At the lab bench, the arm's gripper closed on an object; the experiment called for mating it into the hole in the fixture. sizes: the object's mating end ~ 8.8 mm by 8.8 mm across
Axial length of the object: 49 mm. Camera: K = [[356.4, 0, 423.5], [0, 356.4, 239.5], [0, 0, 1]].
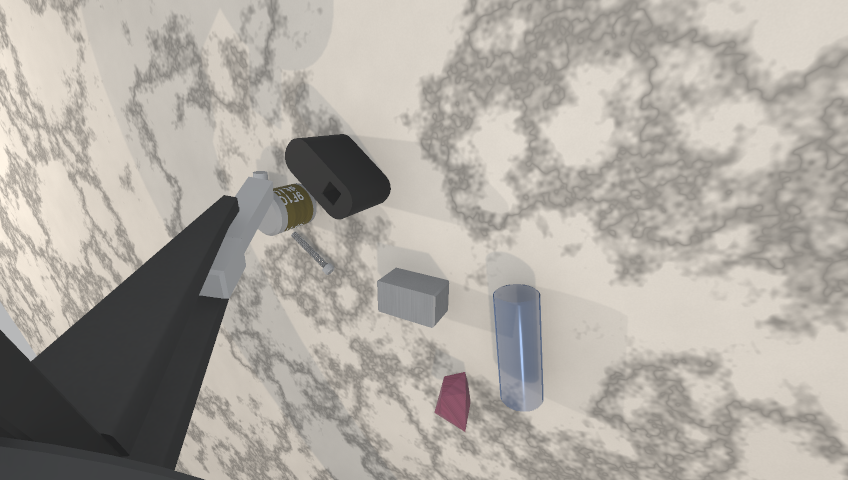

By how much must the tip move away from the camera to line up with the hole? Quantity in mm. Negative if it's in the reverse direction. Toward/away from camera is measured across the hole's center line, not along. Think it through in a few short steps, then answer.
Tip at [261, 188], hole at [331, 193]
Gap along the axis ≈ 47.9 mm
Pushed straight in, it lands at [341, 170]
Its miss has a component of 17.1 px nearer to the camera
Scale that way ≈ 1.48 px/mm
Offset = 17.1 / 1.48 = 11.6 mm
So: 11.6
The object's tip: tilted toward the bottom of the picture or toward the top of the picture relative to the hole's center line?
Up
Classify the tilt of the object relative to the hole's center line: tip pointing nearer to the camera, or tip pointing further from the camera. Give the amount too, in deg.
20 deg further
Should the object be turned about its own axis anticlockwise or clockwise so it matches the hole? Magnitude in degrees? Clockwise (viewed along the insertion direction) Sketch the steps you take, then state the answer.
Across its tip, its midline runs from [249, 185] to [273, 190]
Matched to the hole, that would run from [250, 182] to [272, 193]
So it's rolled about 22° anticlockwise
So: 22 deg clockwise
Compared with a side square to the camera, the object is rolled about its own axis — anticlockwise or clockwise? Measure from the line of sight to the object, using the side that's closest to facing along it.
Anticlockwise
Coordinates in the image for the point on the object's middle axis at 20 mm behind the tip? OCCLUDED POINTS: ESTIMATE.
[241, 220]
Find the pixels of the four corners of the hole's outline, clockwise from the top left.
[329, 181], [340, 194], [333, 205], [321, 193]
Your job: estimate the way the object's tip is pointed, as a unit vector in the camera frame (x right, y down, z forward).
[0.00, -0.67, 0.75]
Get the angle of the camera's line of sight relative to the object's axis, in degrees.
40
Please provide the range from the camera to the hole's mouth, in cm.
19.4 cm
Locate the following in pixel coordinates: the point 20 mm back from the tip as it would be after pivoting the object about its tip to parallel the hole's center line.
[212, 199]
